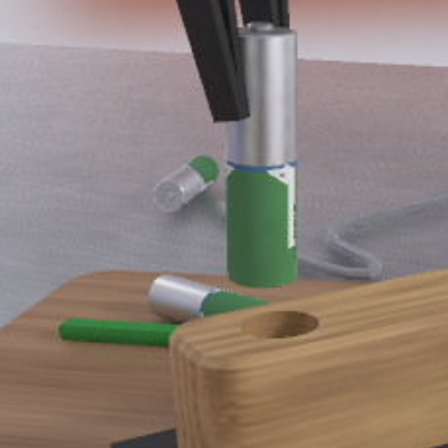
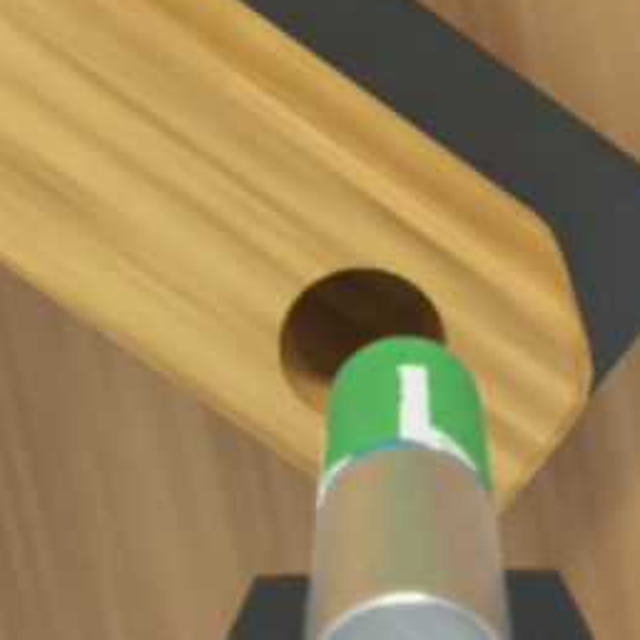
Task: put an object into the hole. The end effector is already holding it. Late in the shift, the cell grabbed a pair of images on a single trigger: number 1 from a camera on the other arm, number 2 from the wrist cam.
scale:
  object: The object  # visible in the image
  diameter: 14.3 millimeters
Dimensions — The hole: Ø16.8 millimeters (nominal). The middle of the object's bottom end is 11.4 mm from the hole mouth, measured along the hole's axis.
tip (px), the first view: (262, 277)
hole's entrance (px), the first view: (279, 324)
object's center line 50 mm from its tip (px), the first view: (260, 30)
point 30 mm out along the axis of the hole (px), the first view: (273, 185)
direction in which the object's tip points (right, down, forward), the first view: [-0.01, 0.94, 0.35]
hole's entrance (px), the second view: (362, 347)
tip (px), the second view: (404, 409)
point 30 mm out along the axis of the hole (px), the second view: (358, 488)
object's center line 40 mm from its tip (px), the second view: (407, 625)
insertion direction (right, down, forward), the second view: [-0.01, -0.17, 0.98]
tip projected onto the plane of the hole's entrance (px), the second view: (403, 361)
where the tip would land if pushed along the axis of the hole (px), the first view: (264, 329)
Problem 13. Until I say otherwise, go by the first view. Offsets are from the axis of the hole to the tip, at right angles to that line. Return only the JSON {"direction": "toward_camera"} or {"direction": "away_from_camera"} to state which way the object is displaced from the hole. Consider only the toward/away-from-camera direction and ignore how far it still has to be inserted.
{"direction": "toward_camera"}
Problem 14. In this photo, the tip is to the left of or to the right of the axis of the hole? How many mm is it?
left, 3.2 mm
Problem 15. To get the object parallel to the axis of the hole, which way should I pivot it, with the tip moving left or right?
right
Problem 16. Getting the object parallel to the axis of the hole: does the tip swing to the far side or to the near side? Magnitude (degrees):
near side, 1°
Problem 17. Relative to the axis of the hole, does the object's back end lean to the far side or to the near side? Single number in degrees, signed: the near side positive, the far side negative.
1
